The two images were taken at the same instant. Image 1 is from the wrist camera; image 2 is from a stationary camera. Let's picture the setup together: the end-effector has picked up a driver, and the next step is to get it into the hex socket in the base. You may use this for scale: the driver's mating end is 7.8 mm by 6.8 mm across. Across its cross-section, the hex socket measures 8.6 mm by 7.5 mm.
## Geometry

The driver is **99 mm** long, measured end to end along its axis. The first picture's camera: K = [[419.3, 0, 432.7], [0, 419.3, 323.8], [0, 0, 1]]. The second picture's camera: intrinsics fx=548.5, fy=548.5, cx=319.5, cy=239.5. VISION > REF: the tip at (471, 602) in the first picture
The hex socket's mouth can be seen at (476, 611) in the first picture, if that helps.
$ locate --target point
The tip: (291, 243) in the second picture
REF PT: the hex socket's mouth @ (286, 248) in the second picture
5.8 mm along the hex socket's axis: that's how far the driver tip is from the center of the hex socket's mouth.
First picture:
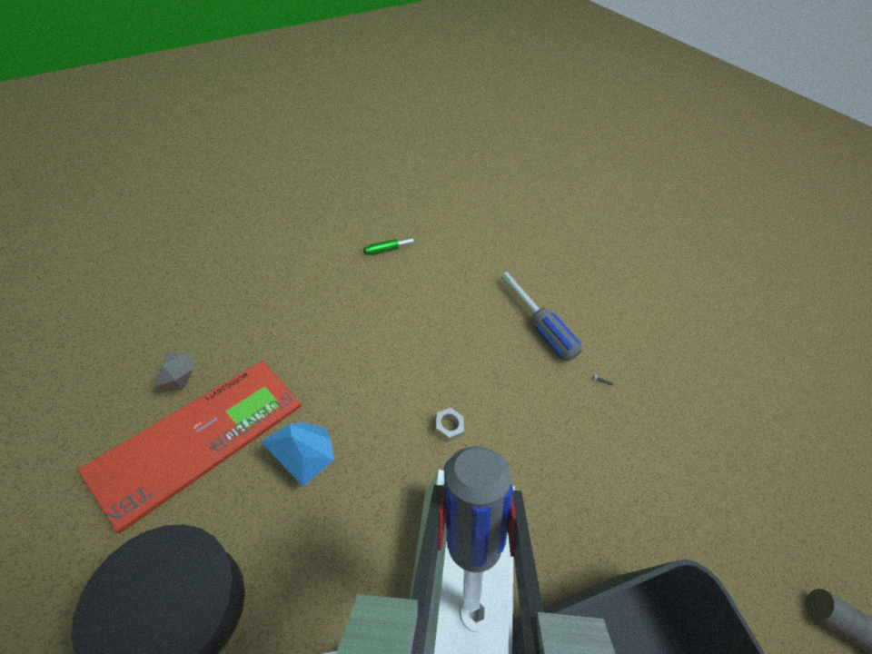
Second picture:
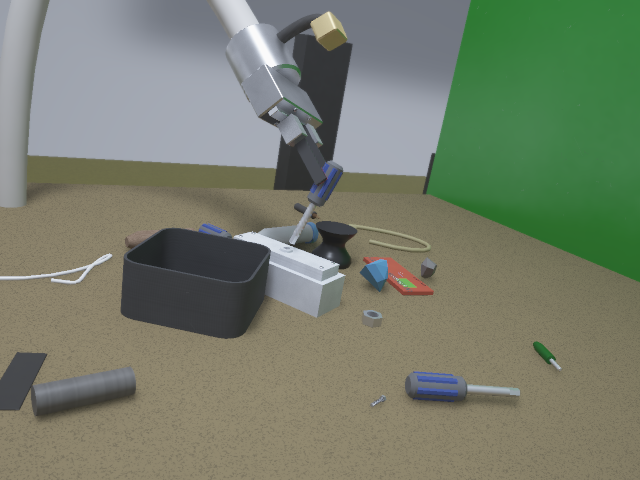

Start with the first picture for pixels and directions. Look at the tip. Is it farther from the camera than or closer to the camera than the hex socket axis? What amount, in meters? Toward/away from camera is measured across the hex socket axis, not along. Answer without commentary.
0.0030 m closer

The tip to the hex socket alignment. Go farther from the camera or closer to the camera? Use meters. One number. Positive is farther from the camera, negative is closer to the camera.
0.0030

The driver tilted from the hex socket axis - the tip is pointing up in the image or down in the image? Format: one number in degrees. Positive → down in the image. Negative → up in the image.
19

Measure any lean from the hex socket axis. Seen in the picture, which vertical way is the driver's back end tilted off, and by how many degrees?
Up, 19°

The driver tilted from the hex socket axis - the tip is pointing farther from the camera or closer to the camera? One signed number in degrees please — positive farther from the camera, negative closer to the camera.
11

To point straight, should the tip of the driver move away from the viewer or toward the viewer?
toward
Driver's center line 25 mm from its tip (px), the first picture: (473, 577)
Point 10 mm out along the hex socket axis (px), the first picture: (483, 610)
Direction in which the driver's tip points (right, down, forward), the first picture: [0.04, 0.81, 0.59]
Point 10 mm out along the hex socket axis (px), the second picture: (288, 239)
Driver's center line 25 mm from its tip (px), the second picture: (302, 223)
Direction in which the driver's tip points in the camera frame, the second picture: [-0.50, 0.85, 0.16]
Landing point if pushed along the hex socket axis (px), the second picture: (290, 247)
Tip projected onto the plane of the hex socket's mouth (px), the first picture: (468, 604)
